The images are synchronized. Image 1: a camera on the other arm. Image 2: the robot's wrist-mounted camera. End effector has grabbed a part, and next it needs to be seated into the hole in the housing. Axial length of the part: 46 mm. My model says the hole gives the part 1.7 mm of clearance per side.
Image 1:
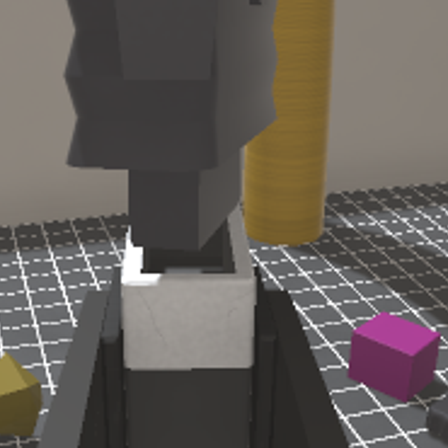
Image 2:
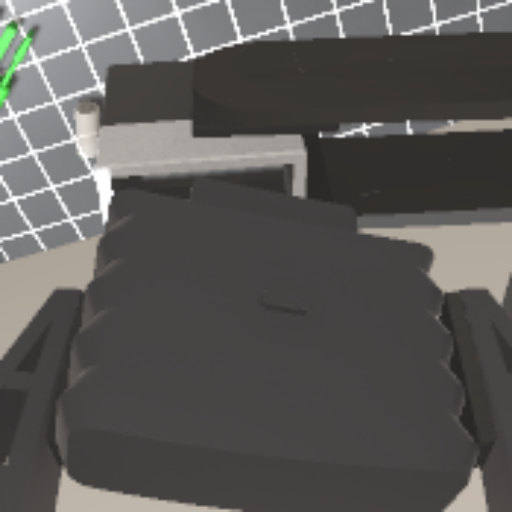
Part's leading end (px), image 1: (191, 223)
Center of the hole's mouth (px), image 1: (186, 227)
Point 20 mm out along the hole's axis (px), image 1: (186, 69)
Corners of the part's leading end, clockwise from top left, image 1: (132, 246), (185, 201), (238, 204), (198, 250)
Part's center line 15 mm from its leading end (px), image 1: (191, 89)
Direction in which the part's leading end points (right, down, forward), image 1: [0.00, 0.96, 0.27]
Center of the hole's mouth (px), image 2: (203, 198)
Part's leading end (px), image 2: (270, 209)
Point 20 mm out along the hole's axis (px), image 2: (213, 293)
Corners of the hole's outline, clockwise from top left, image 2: (109, 177), (293, 163), (292, 217), (118, 230)
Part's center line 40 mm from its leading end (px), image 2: (269, 443)
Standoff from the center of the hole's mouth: 4.3 mm
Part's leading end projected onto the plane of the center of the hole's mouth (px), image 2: (266, 191)
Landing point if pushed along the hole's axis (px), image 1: (191, 258)

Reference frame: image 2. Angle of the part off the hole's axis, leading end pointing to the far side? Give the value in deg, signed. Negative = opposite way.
+0.8

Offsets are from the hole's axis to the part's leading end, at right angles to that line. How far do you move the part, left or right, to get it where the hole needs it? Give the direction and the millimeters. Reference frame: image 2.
9.6 mm left

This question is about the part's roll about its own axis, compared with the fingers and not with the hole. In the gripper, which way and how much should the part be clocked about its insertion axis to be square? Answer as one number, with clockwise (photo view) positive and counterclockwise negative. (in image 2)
-14.1°

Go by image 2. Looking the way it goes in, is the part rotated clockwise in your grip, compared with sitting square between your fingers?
Yes

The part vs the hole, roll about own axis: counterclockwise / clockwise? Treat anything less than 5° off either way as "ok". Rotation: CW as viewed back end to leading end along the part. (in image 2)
Clockwise

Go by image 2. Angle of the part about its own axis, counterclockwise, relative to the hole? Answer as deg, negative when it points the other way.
-14.1

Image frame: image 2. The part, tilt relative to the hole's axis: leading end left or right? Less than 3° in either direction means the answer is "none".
Right

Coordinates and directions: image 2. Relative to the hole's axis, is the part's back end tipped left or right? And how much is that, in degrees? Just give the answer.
Left, 7.8°

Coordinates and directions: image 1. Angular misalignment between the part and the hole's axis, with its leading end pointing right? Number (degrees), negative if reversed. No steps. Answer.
0.0
